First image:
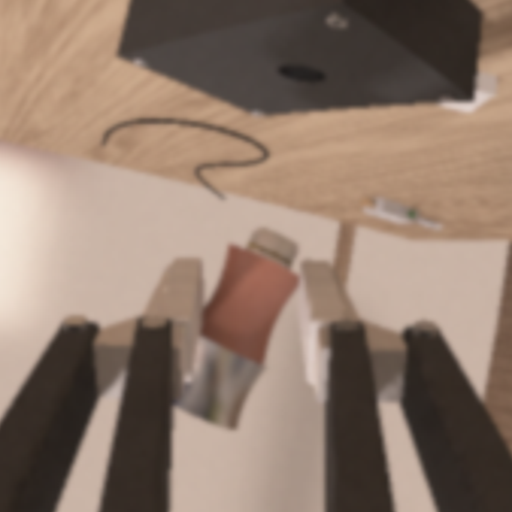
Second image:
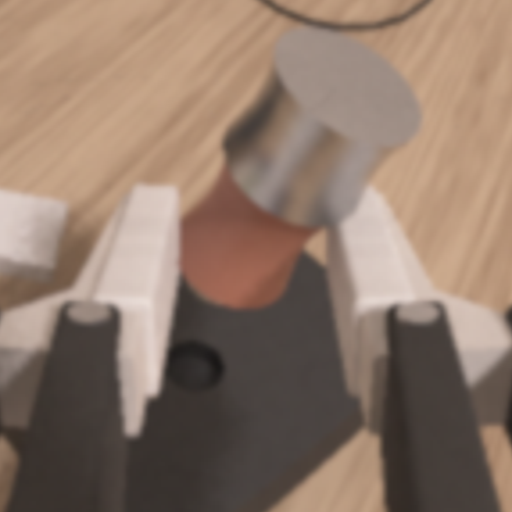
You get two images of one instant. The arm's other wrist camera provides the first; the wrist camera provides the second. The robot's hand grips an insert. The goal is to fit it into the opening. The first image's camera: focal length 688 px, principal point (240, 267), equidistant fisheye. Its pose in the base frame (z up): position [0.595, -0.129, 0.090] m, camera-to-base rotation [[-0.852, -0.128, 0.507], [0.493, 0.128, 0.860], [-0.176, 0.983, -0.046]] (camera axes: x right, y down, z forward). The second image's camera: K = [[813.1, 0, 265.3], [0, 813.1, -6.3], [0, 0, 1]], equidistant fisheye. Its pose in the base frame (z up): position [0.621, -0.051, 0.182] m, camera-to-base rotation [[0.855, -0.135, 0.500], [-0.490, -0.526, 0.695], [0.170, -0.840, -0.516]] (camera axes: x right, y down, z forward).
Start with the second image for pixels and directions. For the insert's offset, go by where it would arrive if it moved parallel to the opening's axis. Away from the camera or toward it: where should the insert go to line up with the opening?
Away from it
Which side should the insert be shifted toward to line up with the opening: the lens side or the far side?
the far side
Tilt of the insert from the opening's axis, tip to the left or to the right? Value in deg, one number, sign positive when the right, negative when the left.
-15
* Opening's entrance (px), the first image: (301, 73)
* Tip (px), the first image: (278, 236)
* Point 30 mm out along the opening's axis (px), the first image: (283, 180)
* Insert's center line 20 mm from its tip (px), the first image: (243, 310)
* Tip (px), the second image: (214, 278)
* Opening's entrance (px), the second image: (194, 365)
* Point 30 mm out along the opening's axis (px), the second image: (211, 284)
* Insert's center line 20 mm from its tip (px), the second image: (265, 206)
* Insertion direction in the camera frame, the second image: [-0.17, 0.84, 0.52]
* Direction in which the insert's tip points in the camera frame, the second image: [-0.42, 0.76, 0.49]
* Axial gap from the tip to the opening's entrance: 46 mm
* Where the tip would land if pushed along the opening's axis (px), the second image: (187, 407)
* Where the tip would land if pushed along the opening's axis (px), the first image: (308, 61)
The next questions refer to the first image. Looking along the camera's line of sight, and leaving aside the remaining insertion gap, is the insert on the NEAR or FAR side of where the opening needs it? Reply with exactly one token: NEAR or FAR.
NEAR
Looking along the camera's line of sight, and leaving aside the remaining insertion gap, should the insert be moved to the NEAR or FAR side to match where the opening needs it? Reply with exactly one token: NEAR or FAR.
FAR
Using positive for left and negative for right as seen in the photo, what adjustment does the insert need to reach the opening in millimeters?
+1 mm
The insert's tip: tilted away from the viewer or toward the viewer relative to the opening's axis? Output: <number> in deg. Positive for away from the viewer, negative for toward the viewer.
+1
